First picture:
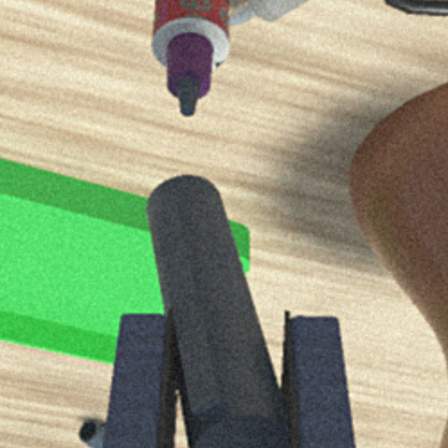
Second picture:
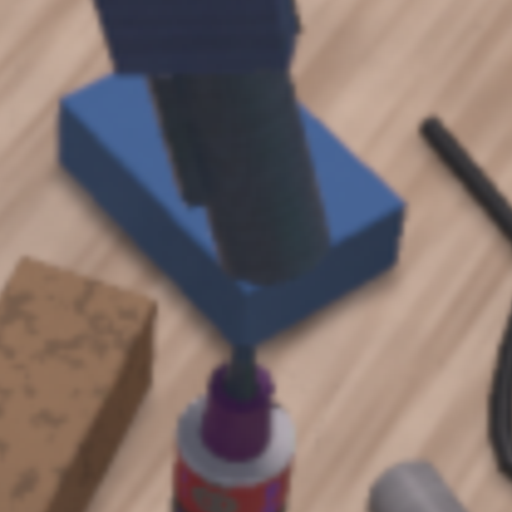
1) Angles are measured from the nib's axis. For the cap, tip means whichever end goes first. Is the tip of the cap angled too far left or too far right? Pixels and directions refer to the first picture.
Too far left
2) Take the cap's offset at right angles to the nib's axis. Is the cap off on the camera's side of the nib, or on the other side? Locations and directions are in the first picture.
the other side
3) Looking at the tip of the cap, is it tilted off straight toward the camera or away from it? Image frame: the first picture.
Away
